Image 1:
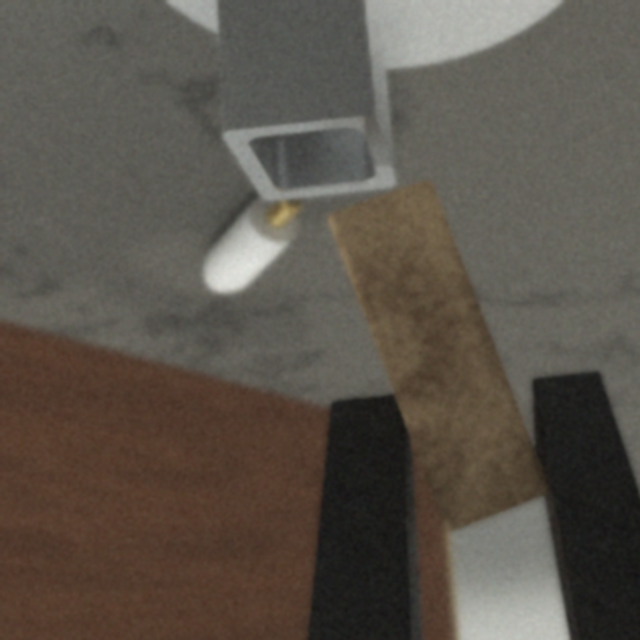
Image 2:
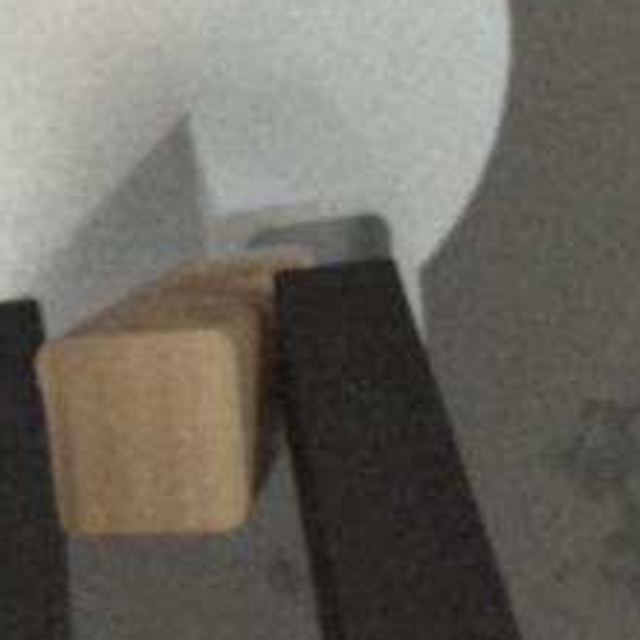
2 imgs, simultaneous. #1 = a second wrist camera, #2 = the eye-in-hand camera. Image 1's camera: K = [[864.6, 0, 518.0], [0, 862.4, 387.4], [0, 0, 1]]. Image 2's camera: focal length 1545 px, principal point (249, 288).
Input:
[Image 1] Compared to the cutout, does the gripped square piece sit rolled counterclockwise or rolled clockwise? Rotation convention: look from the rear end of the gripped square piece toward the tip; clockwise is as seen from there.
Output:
Clockwise
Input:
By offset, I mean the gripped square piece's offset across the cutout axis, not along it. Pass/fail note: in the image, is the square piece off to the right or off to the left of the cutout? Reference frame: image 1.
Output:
Off to the right
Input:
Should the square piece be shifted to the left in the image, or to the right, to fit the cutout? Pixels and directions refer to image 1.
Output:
It should be shifted to the left.
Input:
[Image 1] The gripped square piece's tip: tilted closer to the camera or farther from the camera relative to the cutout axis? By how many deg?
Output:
Closer, 9°
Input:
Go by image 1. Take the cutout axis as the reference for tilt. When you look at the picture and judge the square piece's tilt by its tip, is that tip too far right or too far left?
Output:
The tip is too far left.
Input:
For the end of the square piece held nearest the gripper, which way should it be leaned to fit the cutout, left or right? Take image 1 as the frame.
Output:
left
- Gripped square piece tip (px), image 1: (383, 210)
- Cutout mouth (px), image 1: (315, 161)
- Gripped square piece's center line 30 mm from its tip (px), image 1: (475, 450)
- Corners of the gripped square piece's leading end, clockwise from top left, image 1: (325, 214), (431, 177), (434, 206), (339, 240)
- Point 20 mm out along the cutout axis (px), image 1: (327, 321)
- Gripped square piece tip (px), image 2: (248, 329)
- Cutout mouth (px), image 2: (323, 291)
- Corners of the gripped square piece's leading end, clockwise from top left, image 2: (171, 261), (316, 252), (327, 398), (183, 404)
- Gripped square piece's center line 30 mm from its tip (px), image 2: (167, 408)
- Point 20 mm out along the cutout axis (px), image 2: (361, 372)
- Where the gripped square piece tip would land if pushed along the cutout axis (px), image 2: (241, 302)
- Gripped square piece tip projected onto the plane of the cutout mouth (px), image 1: (378, 155)
